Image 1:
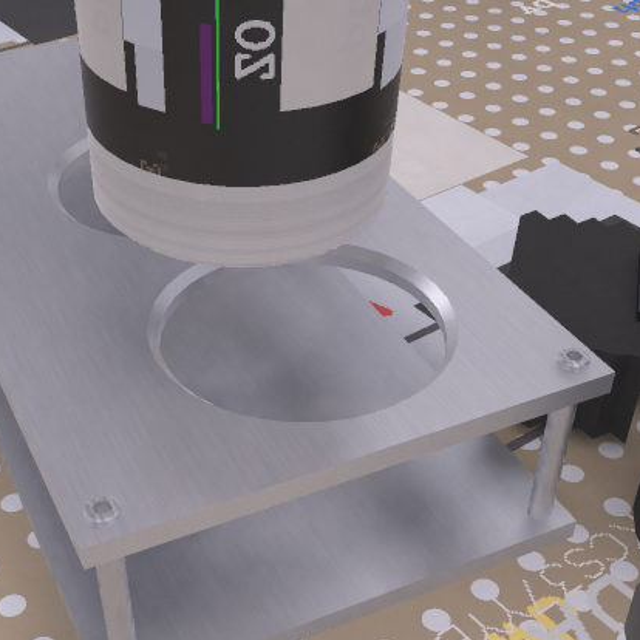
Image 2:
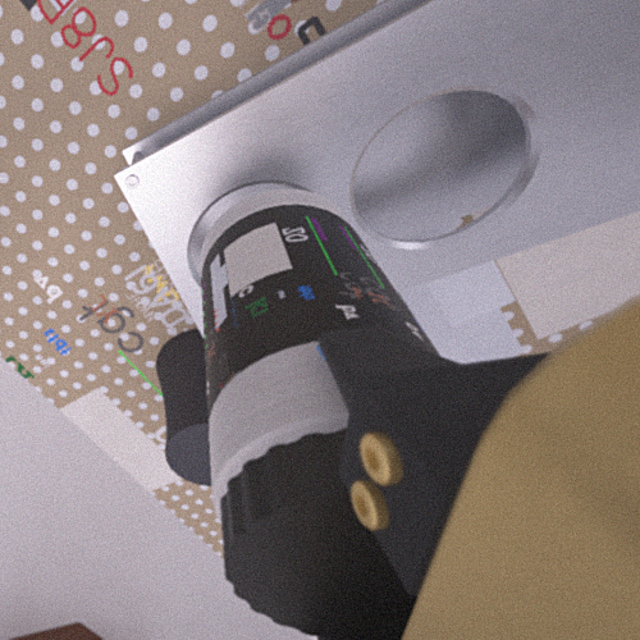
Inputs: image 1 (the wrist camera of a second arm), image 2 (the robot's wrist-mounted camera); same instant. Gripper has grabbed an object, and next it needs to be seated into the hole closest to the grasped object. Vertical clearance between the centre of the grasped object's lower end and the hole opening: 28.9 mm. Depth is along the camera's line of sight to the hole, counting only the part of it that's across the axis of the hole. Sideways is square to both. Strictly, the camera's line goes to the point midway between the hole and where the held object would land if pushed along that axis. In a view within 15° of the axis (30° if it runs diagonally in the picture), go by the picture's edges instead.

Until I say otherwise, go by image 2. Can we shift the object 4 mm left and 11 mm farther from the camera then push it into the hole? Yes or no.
Yes. It's already straight, so go ahead.
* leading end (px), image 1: [240, 191]
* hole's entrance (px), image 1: [302, 321]
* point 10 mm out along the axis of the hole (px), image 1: [302, 278]
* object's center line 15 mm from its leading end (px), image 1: [241, 113]
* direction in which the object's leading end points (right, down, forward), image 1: [-0.02, 0.73, 0.68]
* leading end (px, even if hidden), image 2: [272, 255]
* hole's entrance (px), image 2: [259, 249]
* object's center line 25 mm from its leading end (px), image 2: [284, 290]
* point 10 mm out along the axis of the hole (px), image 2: [262, 260]
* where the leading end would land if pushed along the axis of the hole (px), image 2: [260, 225]
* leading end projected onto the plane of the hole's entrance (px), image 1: [244, 323]
